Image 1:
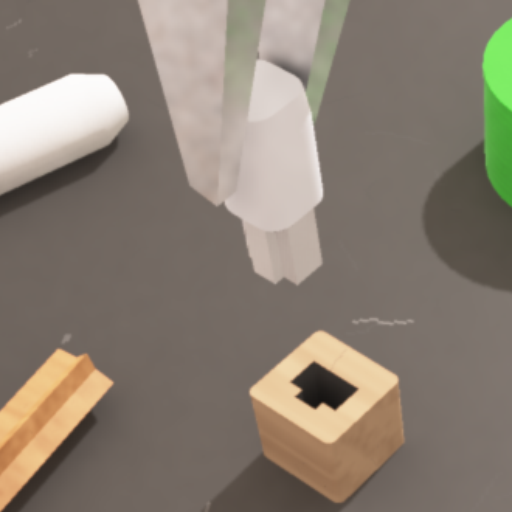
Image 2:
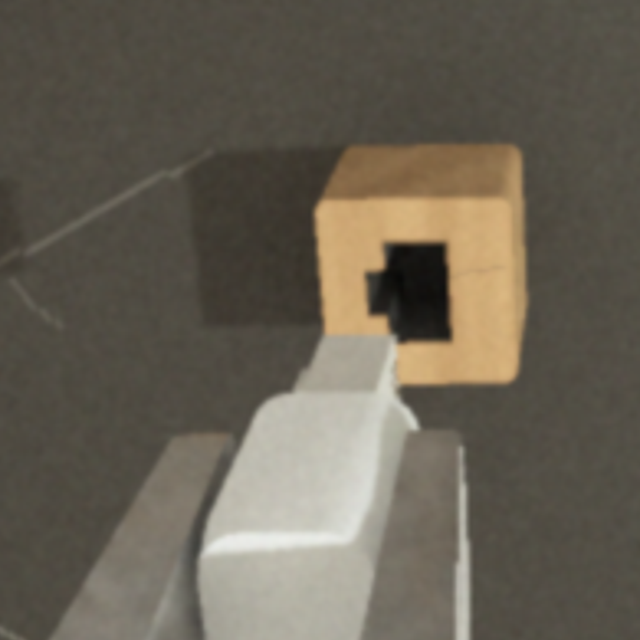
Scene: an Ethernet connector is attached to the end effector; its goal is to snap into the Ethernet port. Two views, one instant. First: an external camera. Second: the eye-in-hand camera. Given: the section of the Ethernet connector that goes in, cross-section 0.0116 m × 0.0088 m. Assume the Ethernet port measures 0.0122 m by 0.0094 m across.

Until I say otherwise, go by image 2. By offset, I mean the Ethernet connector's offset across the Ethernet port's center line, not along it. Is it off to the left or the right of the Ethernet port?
left
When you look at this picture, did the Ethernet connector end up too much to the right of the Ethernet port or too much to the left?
left
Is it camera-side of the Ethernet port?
Yes.
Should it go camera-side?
No.
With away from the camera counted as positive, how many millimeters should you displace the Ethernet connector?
2.8 mm
